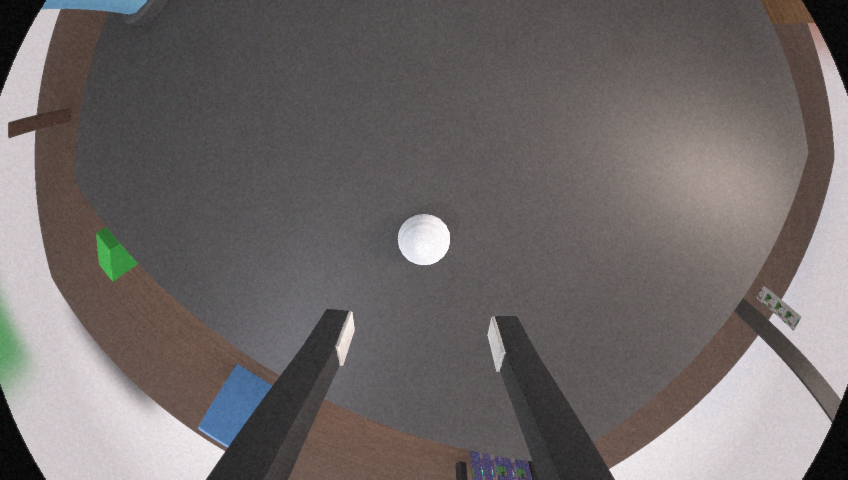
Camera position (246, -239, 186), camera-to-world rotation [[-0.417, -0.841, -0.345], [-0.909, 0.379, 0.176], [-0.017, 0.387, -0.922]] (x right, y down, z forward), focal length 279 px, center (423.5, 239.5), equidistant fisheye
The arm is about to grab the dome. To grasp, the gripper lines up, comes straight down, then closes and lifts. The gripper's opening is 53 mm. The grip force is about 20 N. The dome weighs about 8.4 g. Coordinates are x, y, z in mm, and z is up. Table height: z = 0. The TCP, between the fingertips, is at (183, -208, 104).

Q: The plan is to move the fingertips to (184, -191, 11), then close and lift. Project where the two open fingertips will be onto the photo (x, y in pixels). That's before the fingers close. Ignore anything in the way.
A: (364, 241) and (440, 244)

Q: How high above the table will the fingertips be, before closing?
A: 11 mm

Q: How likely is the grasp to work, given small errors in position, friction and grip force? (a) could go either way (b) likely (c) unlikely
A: c
